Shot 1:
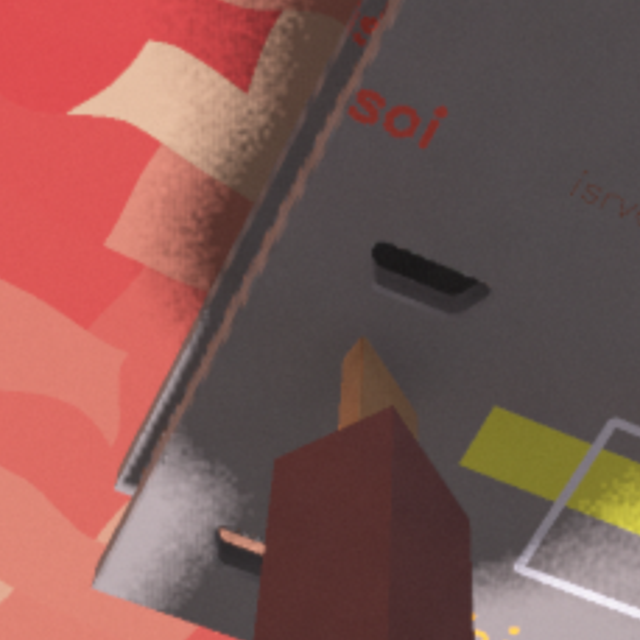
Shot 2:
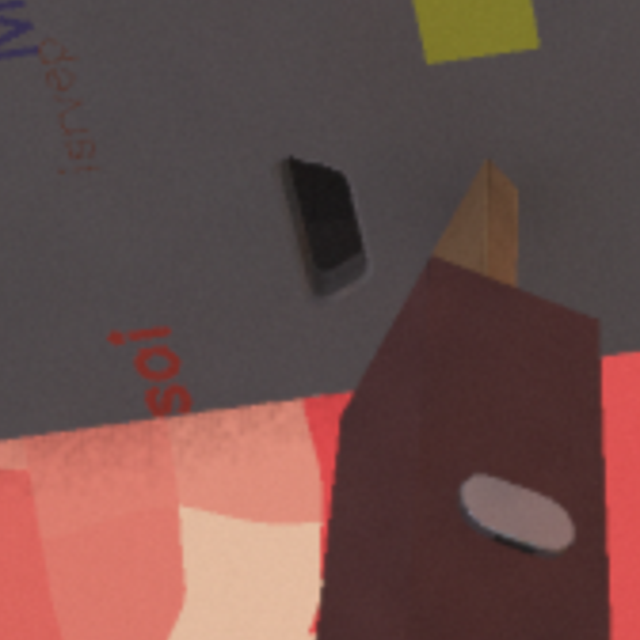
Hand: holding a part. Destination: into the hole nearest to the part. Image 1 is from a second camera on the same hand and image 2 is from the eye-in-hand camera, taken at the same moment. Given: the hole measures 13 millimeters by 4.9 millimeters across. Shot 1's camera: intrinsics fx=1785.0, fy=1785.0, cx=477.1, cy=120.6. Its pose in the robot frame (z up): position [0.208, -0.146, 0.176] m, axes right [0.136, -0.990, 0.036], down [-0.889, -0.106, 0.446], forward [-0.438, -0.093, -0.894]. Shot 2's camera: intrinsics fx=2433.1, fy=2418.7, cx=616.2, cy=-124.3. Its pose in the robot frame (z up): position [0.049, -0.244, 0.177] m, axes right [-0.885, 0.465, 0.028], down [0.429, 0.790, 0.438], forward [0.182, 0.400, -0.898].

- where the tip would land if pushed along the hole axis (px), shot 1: x=377, y=370
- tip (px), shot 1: x=377, y=381
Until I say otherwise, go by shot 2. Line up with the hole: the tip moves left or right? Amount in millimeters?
left, 11 mm
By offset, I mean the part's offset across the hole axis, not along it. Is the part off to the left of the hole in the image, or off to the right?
It's off to the right.
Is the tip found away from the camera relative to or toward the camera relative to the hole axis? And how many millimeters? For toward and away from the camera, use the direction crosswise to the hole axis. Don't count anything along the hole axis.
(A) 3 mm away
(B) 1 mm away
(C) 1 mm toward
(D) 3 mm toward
D
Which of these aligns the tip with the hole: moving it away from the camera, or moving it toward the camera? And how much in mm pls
away, 3 mm
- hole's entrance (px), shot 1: x=425, y=284
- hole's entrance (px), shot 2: x=325, y=230
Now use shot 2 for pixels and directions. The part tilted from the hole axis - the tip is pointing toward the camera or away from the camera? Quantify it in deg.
0 degrees
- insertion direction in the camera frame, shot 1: [-0.04, -0.45, 0.89]
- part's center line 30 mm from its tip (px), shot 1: x=370, y=579
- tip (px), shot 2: x=474, y=222
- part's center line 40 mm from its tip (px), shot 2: x=459, y=599
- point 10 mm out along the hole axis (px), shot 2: x=314, y=308
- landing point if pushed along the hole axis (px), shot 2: x=475, y=207
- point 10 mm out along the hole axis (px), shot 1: x=426, y=339
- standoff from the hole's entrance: 2 mm
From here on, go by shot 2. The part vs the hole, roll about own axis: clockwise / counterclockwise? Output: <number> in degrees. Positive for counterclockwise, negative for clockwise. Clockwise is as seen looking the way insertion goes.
-35
